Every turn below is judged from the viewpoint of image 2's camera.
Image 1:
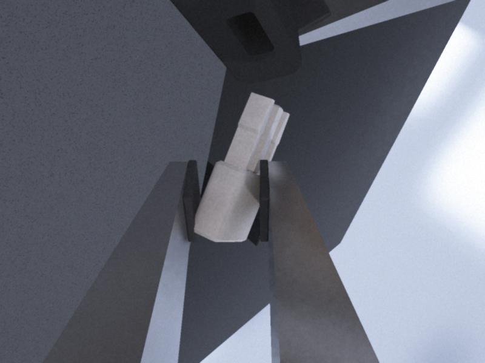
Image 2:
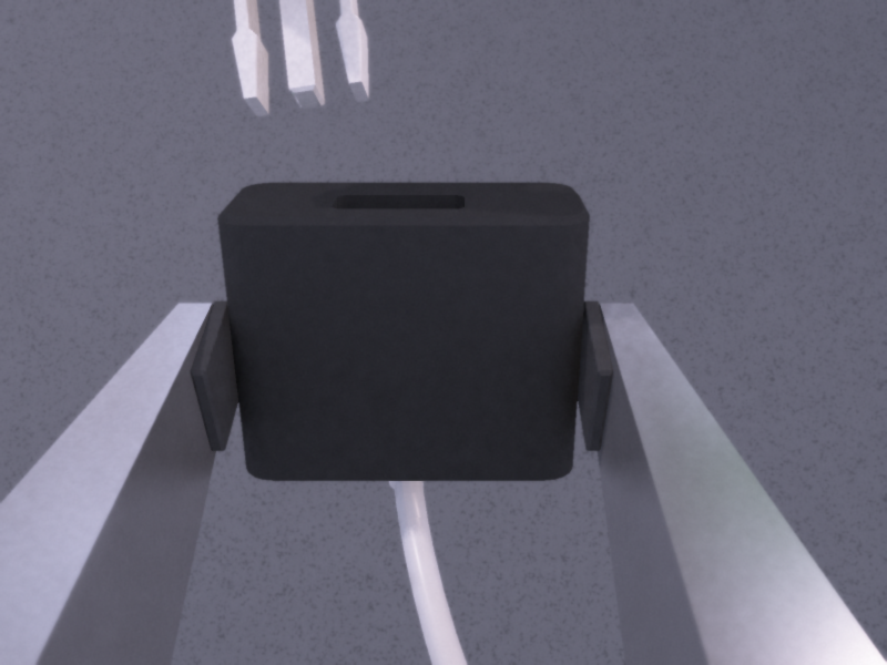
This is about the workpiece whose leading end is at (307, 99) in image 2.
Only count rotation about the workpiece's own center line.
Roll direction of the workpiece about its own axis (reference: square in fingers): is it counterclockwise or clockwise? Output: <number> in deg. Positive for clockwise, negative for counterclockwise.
22
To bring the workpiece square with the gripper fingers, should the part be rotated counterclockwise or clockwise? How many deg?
Counterclockwise, 22 deg
